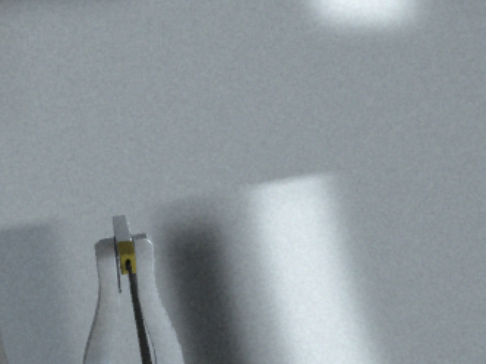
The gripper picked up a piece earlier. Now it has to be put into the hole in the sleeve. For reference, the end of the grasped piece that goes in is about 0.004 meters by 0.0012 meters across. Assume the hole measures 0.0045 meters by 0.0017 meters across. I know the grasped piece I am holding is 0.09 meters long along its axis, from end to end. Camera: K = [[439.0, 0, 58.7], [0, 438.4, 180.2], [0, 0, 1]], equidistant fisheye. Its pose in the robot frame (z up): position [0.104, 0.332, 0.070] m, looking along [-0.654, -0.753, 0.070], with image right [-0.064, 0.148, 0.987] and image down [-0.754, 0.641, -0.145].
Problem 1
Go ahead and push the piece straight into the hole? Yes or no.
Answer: No. Tilt the piece's tail end 18° toward the viewer, pivoting on its leading end. Then slide it straight in.
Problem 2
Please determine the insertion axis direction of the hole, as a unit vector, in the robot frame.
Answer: [-0.26, -0.96, 0.13]
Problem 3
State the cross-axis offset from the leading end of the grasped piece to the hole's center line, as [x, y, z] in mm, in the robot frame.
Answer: [0.0, 0.0, 0.0]
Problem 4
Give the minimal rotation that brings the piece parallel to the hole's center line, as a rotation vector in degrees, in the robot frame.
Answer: [-3, -2, -17]
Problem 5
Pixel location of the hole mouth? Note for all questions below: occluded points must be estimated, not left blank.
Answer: [128, 265]
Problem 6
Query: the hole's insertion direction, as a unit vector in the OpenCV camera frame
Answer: [0.01, -0.44, 0.90]
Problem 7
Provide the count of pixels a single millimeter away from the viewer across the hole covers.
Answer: 2.6
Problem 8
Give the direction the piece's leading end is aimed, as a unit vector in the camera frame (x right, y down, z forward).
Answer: [-0.06, -0.68, 0.73]
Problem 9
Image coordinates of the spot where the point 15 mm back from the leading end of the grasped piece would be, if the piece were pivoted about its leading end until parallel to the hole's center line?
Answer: [135, 300]
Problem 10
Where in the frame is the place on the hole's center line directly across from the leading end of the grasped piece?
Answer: [128, 267]
